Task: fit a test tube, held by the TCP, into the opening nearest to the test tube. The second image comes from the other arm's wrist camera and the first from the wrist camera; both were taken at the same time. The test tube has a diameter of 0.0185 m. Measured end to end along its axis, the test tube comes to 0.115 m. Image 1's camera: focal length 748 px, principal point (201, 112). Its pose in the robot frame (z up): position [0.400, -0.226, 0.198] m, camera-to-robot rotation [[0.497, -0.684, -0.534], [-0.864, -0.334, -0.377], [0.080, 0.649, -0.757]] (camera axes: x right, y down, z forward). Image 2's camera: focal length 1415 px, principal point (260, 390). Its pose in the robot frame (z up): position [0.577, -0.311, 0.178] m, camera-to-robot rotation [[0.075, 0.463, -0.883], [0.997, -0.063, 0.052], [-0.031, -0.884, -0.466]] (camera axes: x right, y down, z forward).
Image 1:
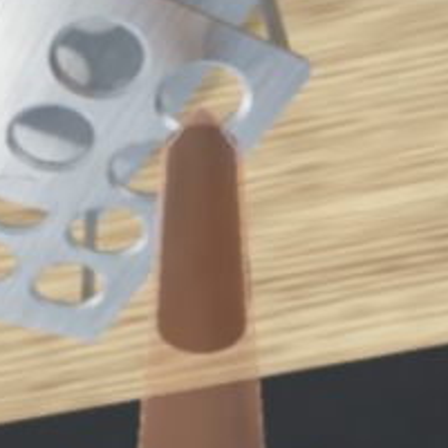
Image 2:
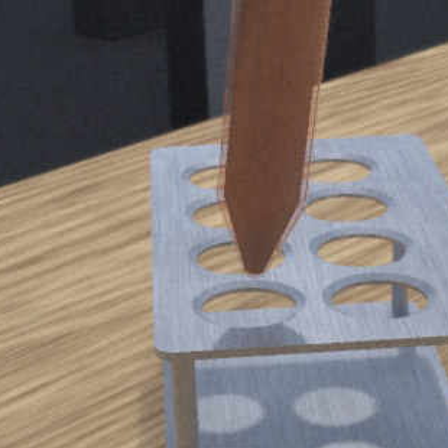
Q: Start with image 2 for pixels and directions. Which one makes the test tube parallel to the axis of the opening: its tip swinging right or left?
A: Right
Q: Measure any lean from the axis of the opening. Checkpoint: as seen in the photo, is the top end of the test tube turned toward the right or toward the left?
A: right
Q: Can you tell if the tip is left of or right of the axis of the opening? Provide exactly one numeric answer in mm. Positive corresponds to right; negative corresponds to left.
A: 1.3
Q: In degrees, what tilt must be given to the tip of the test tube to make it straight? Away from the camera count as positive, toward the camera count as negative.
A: -3°
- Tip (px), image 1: (201, 115)
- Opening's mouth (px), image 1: (203, 99)
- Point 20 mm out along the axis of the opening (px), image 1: (210, 155)
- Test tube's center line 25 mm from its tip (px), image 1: (201, 181)
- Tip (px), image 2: (253, 273)
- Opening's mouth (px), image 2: (248, 302)
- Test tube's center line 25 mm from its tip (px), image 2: (265, 162)
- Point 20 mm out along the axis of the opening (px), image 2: (245, 214)
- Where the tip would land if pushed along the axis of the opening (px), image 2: (254, 303)
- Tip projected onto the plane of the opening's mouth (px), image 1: (199, 97)
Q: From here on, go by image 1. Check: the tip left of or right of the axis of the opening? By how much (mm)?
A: 0.9 mm left
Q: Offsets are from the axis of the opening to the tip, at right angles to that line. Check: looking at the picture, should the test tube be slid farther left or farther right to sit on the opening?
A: Farther right
